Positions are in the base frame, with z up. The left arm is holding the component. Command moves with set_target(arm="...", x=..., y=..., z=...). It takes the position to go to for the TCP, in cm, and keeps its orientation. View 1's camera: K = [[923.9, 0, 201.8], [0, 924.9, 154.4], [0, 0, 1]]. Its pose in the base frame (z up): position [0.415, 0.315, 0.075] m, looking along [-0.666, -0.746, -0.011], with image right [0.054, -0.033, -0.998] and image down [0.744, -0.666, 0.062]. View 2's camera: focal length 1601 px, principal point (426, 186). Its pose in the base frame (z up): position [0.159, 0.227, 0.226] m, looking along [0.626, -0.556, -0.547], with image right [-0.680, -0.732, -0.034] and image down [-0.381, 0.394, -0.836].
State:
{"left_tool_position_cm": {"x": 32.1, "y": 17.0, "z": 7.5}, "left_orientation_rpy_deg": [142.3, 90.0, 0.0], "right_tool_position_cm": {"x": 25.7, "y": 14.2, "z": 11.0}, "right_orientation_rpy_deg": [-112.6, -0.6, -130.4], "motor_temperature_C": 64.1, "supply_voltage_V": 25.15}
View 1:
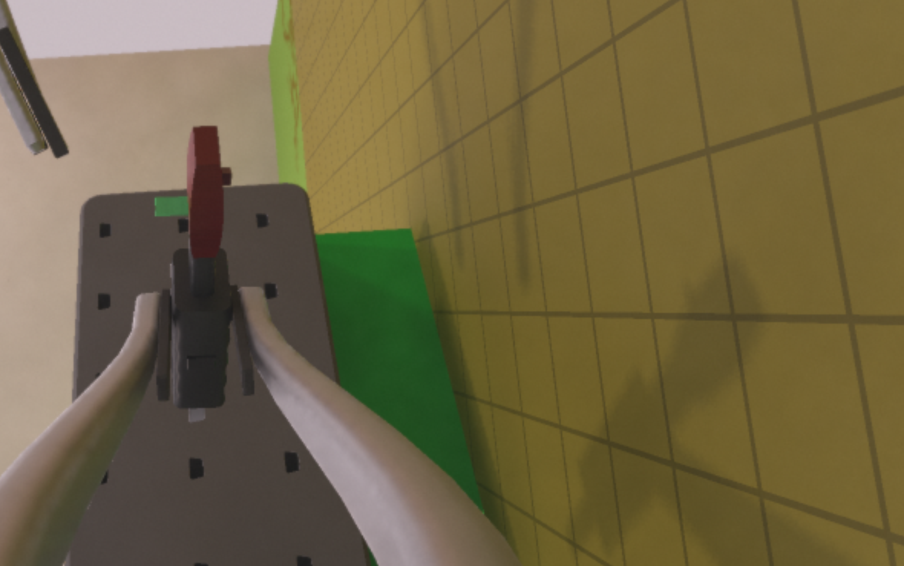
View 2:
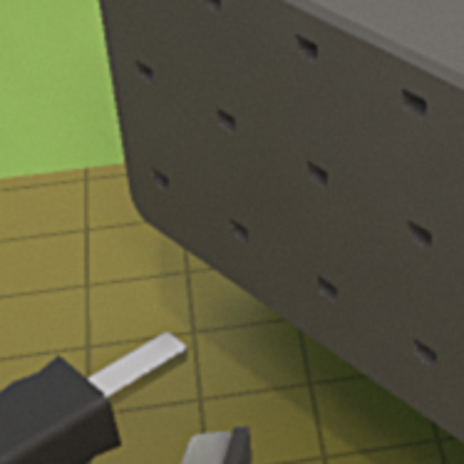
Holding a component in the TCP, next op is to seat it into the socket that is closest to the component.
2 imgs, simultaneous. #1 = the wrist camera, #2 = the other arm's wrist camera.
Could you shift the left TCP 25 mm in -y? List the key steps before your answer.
Now at {"x": 32.1, "y": 17.0, "z": 7.5}
Move by {"x": 0.0, "y": -2.5, "z": 0.0}
x: 32.1 + 0.0 = 32.1
y: 17.0 - 2.5 = 14.5
z: 7.5 + 0.0 = 7.5
Final answer: set_target(arm="left", x=32.1, y=14.5, z=7.5)
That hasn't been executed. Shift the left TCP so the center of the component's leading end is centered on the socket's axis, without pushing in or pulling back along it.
set_target(arm="left", x=31.5, y=17.0, z=7.6)
